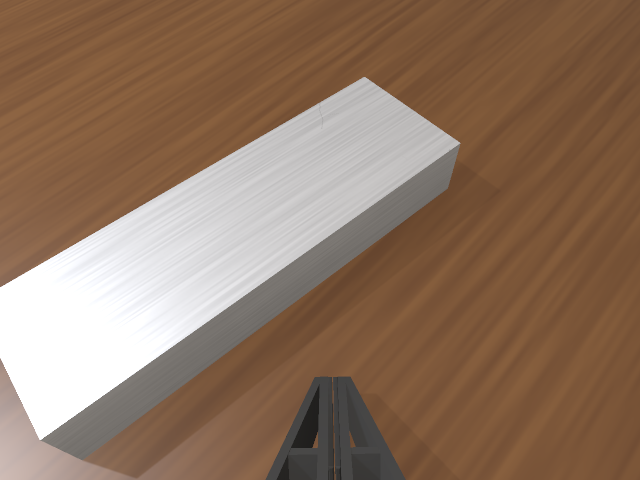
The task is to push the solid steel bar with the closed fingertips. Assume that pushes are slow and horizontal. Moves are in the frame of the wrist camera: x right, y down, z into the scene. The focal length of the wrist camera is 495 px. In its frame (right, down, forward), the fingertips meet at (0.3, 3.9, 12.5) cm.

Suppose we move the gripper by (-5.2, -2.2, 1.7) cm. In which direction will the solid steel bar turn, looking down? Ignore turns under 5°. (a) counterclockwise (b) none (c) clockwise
c

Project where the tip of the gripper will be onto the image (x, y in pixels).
(149, 300)

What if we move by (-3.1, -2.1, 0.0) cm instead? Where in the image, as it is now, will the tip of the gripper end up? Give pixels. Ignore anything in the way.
(210, 310)
